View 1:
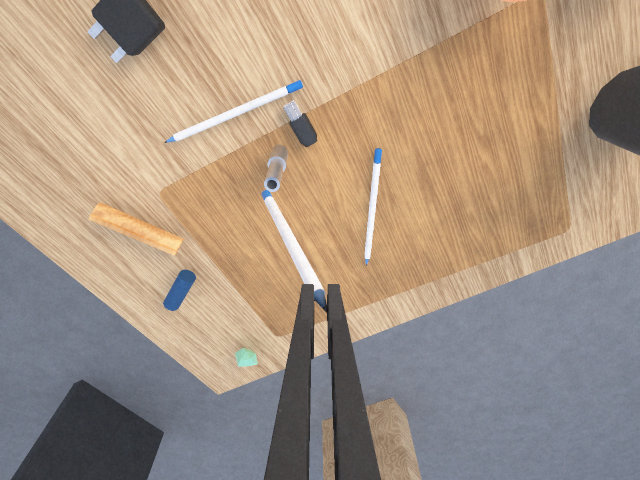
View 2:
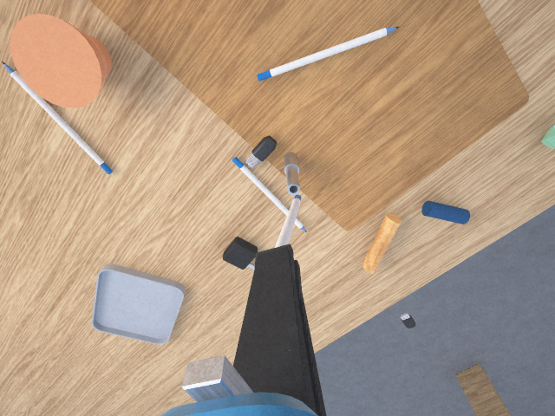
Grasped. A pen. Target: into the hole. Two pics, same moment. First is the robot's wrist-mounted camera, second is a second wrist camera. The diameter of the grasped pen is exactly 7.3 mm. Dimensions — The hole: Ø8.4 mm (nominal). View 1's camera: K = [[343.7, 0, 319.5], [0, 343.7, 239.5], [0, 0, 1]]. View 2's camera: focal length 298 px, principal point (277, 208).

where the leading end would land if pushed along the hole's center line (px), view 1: (267, 187)
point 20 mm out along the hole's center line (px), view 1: (269, 195)
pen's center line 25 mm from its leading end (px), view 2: (295, 204)
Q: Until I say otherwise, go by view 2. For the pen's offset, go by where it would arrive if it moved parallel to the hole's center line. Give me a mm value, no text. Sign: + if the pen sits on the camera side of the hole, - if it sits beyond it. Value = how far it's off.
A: -3.3
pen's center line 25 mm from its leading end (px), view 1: (272, 206)
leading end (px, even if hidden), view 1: (265, 193)
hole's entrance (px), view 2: (293, 189)
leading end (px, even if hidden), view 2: (297, 197)
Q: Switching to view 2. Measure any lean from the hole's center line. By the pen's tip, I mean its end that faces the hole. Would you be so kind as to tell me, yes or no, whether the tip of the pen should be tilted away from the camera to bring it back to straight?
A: No
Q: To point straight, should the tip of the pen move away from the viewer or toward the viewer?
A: toward
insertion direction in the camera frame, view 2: [0.00, -0.53, 0.85]
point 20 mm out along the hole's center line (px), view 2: (294, 199)
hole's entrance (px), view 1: (271, 184)
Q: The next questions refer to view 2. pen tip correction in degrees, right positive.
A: -7
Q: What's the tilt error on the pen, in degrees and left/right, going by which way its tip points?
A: 7° right
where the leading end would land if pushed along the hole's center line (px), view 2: (297, 191)
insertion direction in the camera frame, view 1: [-0.02, -0.54, 0.84]
